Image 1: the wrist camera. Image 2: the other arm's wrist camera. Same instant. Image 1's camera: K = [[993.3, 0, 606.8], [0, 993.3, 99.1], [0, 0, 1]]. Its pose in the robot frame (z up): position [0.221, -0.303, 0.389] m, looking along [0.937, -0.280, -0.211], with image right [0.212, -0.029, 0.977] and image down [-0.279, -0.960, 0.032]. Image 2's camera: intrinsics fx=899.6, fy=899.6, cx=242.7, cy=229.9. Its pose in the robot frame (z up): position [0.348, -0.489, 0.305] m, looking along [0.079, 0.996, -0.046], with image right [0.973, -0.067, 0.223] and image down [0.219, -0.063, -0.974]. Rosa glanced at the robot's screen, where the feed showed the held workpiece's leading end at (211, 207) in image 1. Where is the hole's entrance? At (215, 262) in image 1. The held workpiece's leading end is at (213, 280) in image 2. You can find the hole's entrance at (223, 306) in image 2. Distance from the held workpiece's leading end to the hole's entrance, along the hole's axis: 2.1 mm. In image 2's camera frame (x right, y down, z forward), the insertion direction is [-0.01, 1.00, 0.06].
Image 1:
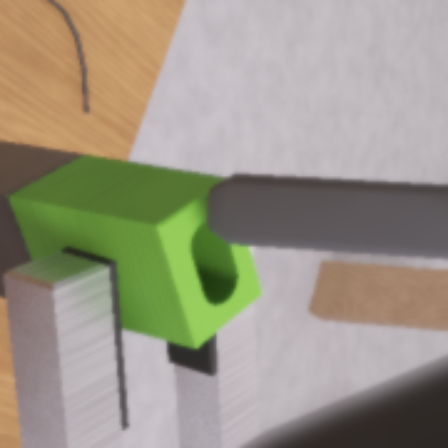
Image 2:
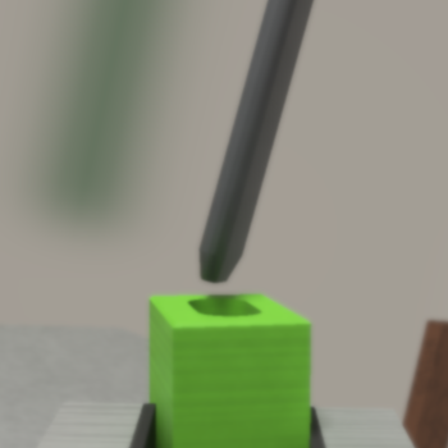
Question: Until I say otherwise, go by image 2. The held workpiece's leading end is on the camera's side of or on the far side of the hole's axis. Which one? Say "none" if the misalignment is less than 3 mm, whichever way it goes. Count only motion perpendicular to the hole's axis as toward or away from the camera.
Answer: far side
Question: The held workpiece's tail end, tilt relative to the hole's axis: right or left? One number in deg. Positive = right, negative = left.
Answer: +15
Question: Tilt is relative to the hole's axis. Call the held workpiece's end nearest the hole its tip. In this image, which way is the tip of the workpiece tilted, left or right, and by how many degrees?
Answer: Left, 15 degrees
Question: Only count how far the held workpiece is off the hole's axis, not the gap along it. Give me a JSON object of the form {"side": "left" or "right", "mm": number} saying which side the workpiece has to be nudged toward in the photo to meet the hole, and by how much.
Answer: {"side": "right", "mm": 1.3}
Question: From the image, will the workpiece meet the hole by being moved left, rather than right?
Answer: No
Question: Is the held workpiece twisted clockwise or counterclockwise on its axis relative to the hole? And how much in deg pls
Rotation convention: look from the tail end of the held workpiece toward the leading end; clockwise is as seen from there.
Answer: clockwise, 28°
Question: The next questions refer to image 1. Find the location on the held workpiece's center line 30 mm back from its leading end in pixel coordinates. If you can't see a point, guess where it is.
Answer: (384, 218)
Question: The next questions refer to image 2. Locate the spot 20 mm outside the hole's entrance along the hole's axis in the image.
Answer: (224, 149)
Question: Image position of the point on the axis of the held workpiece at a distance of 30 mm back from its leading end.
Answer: (271, 70)
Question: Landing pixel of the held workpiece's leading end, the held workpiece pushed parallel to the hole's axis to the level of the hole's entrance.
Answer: (213, 295)
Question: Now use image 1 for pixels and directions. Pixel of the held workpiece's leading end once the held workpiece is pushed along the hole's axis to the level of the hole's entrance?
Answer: (202, 205)
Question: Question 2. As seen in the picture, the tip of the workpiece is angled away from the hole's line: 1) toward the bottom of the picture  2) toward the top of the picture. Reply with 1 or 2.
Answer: 1
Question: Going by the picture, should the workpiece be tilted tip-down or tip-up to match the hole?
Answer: tip-up
